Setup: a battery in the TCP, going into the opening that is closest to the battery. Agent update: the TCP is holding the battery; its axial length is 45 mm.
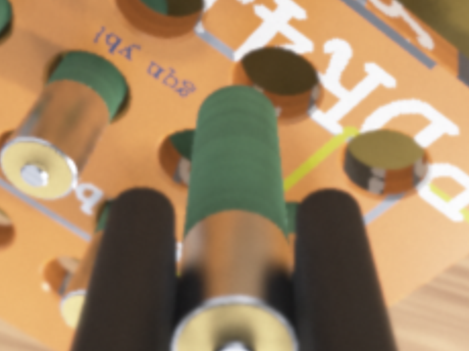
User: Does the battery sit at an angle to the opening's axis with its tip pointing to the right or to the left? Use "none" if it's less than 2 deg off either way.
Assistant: left
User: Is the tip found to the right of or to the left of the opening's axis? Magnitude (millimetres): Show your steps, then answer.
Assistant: Tip at (236, 120), opening at (275, 86)
Gap along the axis ≈ 9.5 mm
Pushed straight in, it lands at (250, 79)
Its miss has a component of 25.6 px to the left
Scale that way ≈ 7.16 px/mm
Offset = 25.6 / 7.16 = 3.6 mm
=> 3.6 mm left
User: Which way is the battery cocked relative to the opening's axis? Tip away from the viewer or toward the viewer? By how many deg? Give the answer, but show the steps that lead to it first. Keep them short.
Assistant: If it were straight, the battery would be seen about 40° from end-on
It's seen about 25° from end-on
Its back end leans 40 - 25 = 15° toward the viewer, so its tip points away from the viewer
=> 15 deg away
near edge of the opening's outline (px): (286, 50)
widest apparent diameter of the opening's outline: 90 px
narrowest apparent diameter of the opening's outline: 72 px
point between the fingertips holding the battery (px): (235, 274)
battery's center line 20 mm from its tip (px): (236, 199)
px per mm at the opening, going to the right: 7.2
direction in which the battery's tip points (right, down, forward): [-0.02, -0.38, 0.93]
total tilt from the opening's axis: 17 deg
